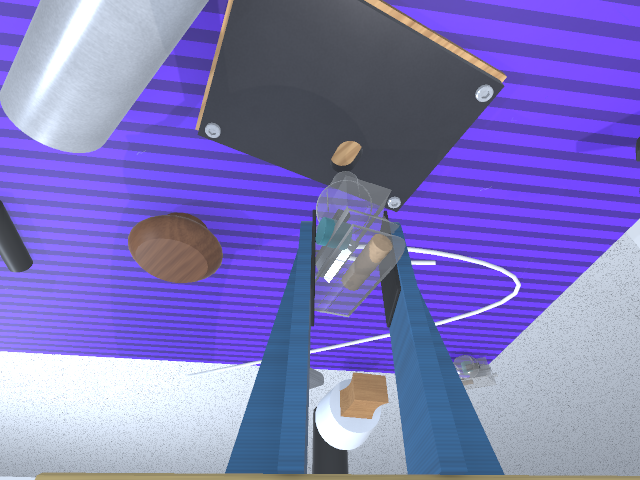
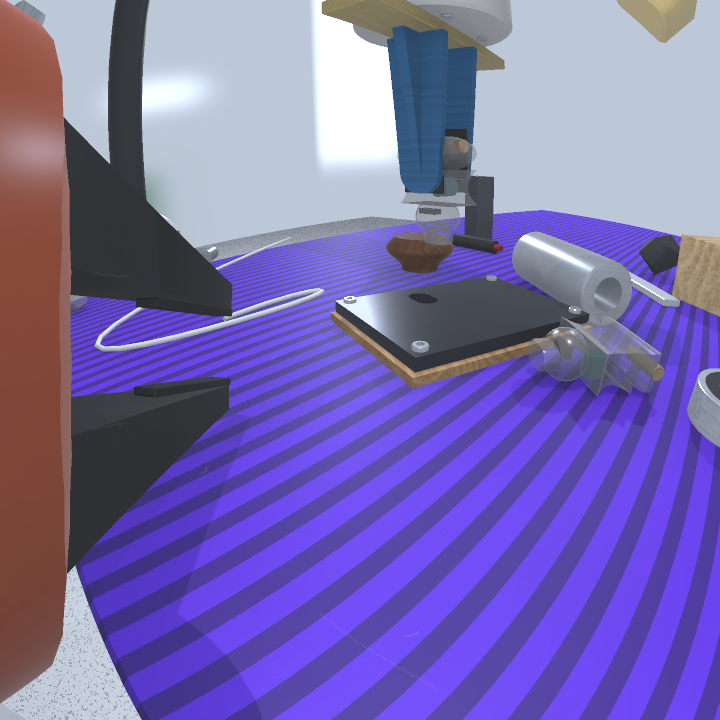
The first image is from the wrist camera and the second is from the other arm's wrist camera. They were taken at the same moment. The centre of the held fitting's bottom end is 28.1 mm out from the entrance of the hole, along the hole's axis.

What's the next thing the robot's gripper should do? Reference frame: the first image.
Swing the held fitting's back end 2° nearer to the camera, pivoting on its tip. Twist it 4° clockwise, as seen from its back end. Shift the held fitting 3 mm to the right and 6 mm further from the camera. Then guide it straight in.
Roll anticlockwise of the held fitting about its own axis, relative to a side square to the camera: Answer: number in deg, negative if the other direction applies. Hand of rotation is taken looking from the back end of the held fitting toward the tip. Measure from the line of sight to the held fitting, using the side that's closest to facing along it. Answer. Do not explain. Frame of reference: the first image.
-29
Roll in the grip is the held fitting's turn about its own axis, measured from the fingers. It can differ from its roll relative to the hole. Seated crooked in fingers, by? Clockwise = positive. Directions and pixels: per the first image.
+21°
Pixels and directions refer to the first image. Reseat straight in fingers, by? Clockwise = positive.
-21°
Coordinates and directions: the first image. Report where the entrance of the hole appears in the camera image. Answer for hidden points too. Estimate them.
[346, 157]
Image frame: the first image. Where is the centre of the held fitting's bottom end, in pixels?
[341, 186]
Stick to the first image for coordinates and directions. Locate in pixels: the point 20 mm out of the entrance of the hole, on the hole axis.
[348, 185]
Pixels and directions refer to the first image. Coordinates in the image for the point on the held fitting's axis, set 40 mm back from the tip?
[349, 269]
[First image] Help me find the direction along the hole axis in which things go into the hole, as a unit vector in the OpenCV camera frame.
[0.00, -0.72, 0.70]
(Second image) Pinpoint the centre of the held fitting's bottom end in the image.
[438, 242]
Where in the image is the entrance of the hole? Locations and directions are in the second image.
[423, 298]
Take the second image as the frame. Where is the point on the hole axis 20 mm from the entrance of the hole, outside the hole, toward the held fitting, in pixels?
[423, 258]
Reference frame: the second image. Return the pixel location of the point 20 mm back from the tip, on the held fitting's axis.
[436, 200]
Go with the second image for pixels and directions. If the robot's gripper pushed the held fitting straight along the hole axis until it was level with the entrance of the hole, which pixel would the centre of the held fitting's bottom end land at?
[436, 298]
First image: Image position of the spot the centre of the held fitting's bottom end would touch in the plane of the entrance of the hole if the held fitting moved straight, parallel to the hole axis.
[339, 146]
